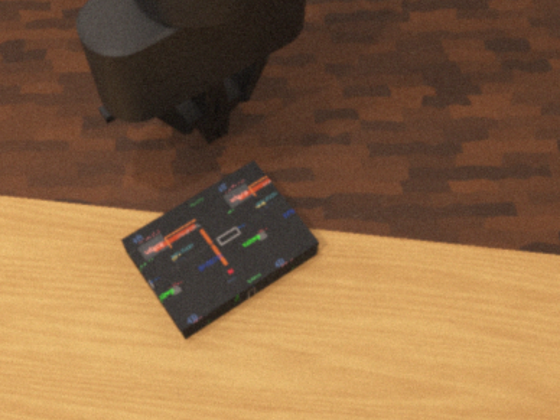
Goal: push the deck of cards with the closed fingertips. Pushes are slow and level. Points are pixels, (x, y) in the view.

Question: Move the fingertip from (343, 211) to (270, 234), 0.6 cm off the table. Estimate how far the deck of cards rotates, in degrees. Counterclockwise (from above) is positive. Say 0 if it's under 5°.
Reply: 0
